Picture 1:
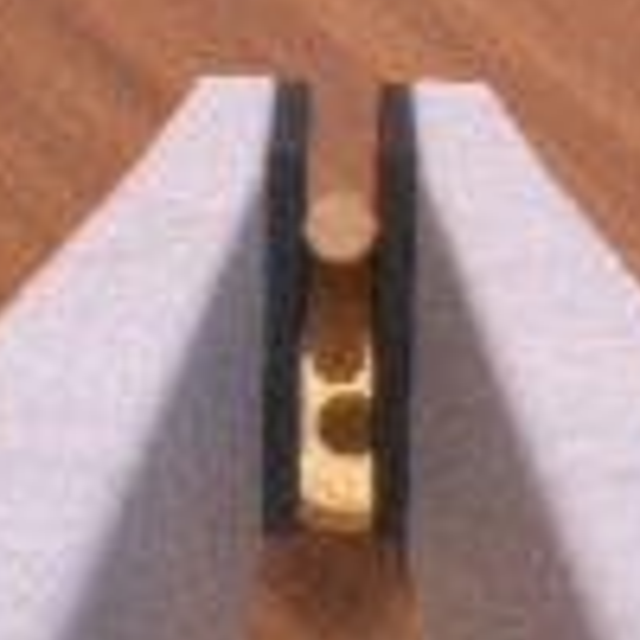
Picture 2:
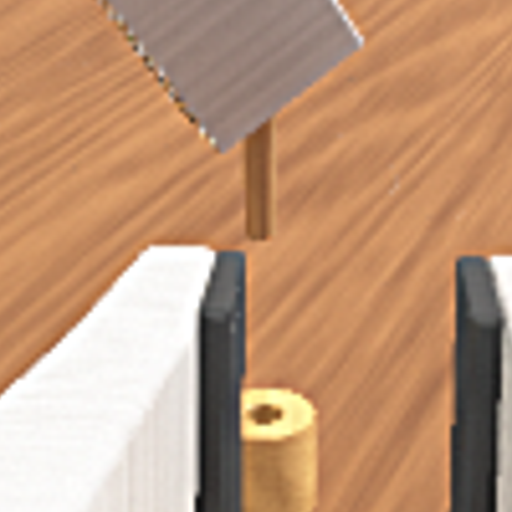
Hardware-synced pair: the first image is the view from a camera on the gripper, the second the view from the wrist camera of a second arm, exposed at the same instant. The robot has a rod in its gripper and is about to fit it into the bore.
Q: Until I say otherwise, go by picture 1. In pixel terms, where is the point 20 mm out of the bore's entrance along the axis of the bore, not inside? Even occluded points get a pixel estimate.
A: (352, 377)

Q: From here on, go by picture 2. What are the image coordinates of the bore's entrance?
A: (263, 413)

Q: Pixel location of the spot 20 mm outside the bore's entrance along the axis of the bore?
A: (262, 280)

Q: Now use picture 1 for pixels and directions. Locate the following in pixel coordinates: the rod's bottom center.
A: (338, 357)

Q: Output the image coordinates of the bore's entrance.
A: (349, 425)

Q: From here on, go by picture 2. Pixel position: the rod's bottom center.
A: (260, 235)

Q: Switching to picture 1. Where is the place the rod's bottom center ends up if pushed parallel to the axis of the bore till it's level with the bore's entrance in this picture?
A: (336, 422)

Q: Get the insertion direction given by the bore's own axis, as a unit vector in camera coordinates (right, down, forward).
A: [0.00, 0.40, 0.92]

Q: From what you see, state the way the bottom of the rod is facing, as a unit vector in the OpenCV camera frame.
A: [0.00, 0.40, 0.92]

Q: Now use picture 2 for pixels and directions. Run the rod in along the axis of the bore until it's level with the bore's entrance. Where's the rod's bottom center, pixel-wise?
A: (262, 409)

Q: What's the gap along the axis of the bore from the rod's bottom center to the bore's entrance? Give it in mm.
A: 26 mm

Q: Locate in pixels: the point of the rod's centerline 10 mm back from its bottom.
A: (260, 164)

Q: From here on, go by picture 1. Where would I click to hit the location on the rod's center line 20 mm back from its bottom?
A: (339, 289)

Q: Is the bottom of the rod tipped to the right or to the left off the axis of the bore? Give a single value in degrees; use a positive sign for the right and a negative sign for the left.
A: 0

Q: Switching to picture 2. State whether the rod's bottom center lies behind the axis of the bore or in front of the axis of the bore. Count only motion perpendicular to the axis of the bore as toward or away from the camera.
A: Behind

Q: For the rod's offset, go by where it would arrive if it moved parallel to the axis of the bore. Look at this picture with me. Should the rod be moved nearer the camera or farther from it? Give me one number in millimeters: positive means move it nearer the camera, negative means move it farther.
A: +1 mm
